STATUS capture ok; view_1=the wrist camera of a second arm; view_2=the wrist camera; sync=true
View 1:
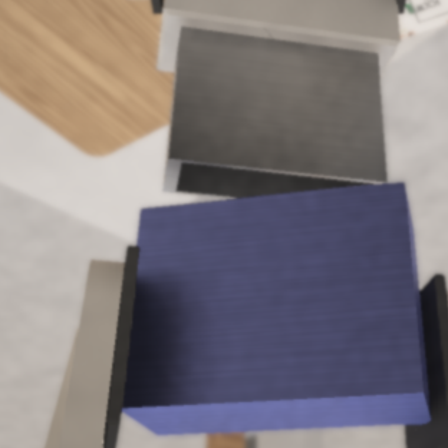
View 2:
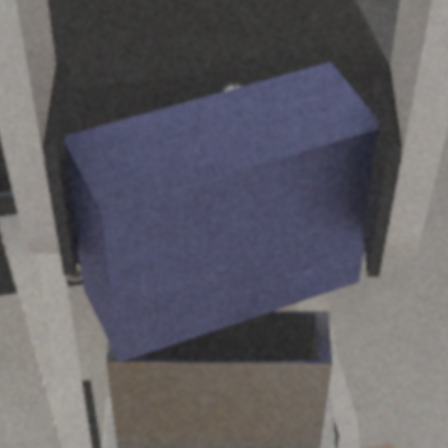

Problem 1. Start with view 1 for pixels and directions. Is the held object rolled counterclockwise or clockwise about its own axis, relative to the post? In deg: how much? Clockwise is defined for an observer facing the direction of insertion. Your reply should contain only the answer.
24.2° counterclockwise
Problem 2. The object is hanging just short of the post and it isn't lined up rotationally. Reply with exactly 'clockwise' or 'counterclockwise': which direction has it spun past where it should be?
counterclockwise
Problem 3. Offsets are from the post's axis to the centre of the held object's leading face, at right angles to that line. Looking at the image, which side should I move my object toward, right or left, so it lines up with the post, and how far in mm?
Left, 1 mm
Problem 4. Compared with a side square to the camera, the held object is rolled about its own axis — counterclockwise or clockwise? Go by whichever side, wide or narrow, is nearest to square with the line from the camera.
Counterclockwise
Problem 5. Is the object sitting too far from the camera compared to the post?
No
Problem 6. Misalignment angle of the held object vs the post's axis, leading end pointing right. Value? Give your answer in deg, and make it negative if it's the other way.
0.0
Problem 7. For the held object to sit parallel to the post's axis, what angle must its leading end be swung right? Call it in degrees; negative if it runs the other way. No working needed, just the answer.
0.0
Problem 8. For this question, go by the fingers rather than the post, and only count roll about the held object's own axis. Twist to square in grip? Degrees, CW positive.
+24.2°
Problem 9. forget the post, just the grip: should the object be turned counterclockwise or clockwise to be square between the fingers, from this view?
clockwise
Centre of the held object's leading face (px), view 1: x=279, y=217
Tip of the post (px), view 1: x=273, y=187
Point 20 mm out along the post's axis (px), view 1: x=271, y=331
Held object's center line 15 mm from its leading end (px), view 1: x=279, y=331
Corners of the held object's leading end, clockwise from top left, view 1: x=140, y=206, x=404, y=180, x=414, y=227, x=173, y=249
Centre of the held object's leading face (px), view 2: x=221, y=288
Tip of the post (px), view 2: x=219, y=336
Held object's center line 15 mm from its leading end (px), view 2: x=222, y=199
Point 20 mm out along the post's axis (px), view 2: x=220, y=223
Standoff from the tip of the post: 6 mm
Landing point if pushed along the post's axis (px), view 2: x=221, y=319
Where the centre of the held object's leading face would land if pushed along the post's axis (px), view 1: x=280, y=177
